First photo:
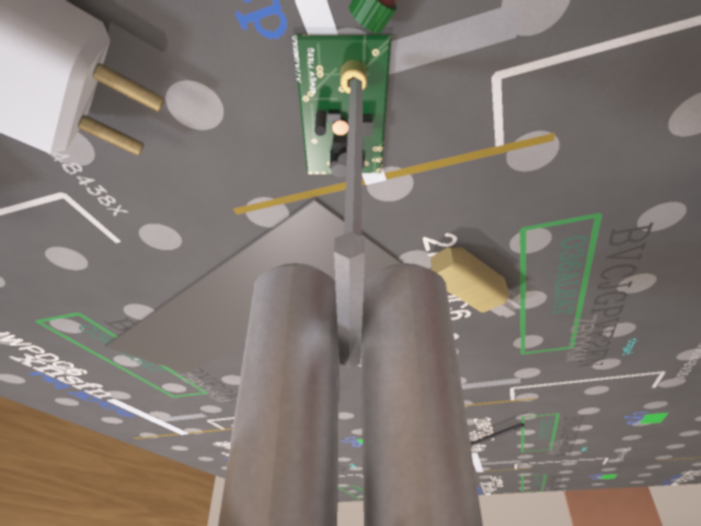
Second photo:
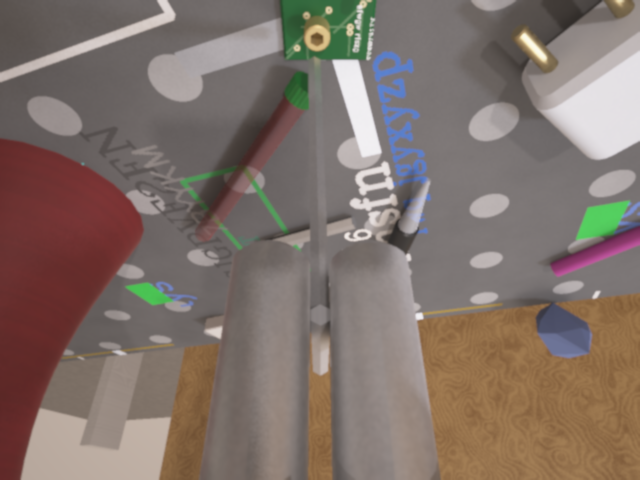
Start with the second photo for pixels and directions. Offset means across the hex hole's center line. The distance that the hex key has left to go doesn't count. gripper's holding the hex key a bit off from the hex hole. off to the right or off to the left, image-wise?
to the left
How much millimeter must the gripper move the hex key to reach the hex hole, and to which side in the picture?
0.6 mm to the right
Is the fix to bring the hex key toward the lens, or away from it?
Toward the lens, 3.3 mm.
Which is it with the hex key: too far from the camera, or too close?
Too far from the camera, 3.3 mm.
